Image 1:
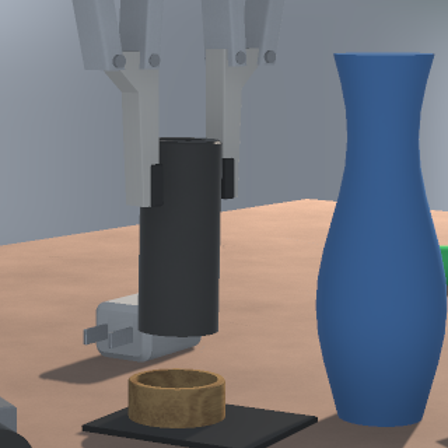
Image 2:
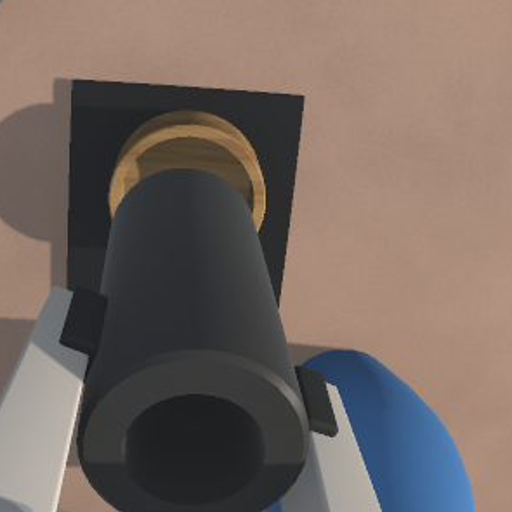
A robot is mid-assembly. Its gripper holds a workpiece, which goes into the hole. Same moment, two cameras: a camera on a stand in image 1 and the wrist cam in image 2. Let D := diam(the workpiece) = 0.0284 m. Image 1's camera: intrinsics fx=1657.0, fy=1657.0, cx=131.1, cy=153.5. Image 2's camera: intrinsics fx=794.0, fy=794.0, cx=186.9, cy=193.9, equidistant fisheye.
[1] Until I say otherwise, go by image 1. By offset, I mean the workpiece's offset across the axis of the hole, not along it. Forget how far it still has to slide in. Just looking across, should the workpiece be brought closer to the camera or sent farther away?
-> farther away
